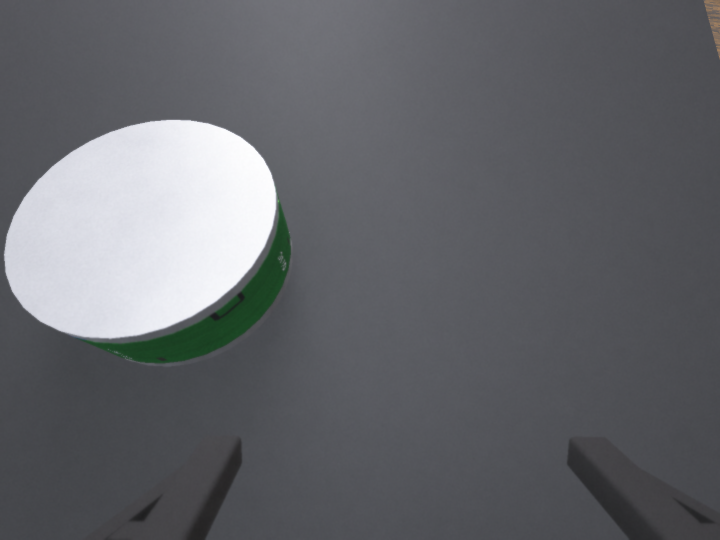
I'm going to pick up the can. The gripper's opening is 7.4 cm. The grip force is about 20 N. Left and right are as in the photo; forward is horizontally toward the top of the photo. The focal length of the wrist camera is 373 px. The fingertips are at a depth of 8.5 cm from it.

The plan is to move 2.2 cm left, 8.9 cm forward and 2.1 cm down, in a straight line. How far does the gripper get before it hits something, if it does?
About 3.7 cm

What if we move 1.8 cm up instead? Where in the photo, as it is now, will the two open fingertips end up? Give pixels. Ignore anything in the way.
(214, 447) and (616, 448)

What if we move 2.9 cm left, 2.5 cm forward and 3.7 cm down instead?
(198, 373) and (411, 374)

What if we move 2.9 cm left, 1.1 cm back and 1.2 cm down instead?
(132, 500) and (435, 501)
